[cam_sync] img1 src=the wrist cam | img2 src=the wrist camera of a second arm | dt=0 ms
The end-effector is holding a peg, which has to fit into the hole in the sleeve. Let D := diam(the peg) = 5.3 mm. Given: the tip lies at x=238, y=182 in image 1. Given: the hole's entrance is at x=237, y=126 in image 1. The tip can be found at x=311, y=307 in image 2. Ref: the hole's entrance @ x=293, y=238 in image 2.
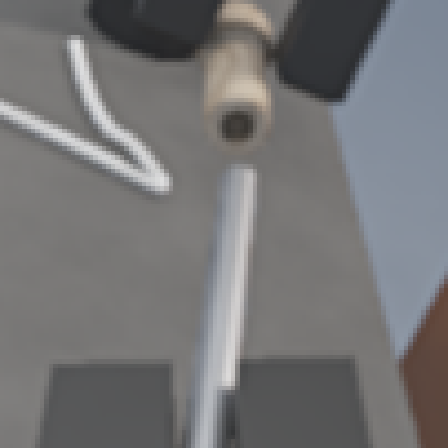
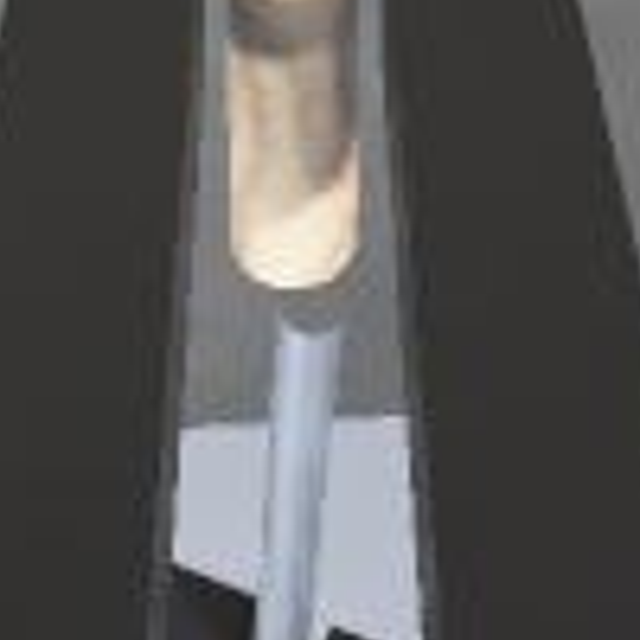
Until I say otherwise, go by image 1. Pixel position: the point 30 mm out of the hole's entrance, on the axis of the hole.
x=239, y=226
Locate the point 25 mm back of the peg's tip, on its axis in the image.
x=227, y=276
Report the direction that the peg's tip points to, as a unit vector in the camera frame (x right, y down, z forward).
[0.02, -0.29, 0.96]
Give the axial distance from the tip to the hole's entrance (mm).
11
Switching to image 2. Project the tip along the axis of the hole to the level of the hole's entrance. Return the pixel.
x=312, y=205
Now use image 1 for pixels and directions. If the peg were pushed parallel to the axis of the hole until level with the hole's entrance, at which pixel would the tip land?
x=237, y=148
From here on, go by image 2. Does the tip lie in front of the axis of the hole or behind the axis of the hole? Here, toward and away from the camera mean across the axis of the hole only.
Behind
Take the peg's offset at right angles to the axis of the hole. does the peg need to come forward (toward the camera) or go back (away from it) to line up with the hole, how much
forward, 3 mm
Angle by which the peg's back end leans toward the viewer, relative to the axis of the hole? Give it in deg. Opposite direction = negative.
-1.4
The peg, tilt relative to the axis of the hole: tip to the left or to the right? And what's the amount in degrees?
3.6° right
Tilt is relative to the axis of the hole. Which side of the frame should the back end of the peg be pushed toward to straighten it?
Right
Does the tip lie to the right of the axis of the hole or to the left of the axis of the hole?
Right
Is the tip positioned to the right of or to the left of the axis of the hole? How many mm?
1 mm right
